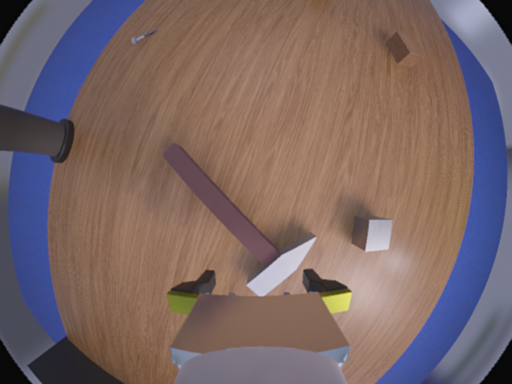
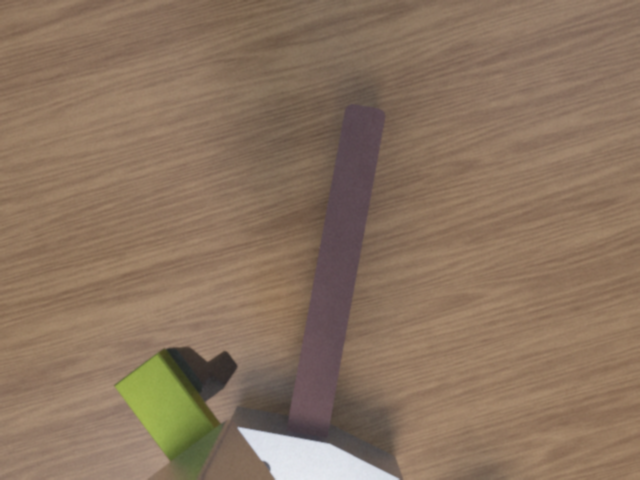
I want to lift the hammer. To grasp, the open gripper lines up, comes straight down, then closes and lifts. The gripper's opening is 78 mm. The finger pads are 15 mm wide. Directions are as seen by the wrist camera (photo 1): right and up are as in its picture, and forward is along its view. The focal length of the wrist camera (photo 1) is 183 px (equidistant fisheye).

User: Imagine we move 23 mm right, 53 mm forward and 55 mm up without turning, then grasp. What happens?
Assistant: A finger hits the hammer on the way in.

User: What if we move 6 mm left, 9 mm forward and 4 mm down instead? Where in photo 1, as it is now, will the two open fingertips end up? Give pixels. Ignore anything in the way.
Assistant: (211, 276) and (293, 276)

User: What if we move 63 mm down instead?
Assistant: (220, 328) and (296, 327)
